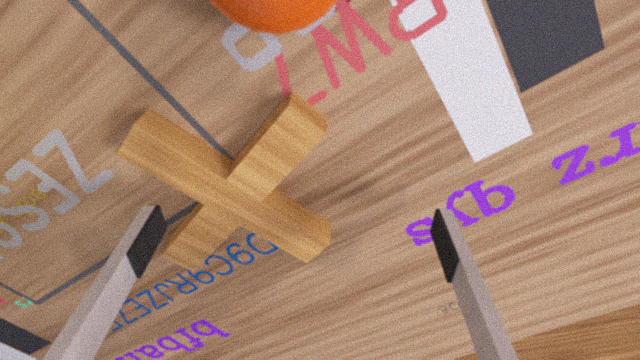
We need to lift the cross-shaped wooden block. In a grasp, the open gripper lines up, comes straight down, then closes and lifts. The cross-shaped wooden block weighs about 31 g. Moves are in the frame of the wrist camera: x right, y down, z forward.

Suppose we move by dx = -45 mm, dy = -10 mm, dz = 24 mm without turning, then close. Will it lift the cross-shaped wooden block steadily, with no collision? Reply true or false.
true
